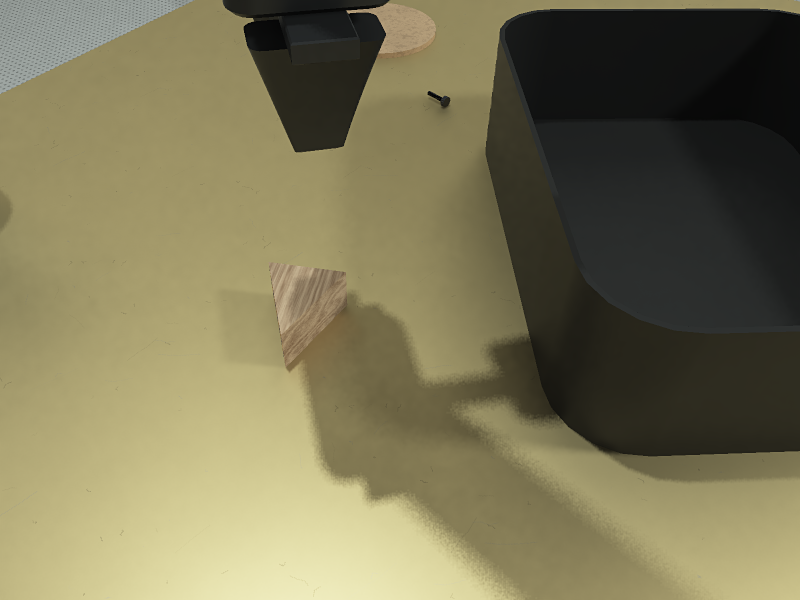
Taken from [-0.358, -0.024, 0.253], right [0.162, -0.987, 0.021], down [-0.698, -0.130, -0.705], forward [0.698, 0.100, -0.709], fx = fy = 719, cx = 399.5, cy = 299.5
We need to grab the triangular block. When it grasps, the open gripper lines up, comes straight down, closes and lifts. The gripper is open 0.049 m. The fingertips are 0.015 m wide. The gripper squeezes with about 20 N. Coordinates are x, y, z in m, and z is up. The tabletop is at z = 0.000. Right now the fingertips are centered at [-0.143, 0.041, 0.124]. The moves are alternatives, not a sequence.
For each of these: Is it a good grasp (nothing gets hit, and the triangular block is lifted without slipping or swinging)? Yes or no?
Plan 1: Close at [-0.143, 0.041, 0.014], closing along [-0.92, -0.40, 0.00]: No
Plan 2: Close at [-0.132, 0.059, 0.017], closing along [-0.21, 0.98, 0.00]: Yes
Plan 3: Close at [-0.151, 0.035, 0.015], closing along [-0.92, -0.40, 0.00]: No
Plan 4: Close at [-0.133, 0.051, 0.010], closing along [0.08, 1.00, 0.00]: Yes
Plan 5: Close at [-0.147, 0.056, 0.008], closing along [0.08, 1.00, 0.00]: Yes
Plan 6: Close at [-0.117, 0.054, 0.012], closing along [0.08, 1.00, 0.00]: Yes
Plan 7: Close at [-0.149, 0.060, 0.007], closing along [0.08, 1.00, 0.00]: Yes
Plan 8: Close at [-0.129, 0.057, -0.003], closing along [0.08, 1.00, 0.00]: No
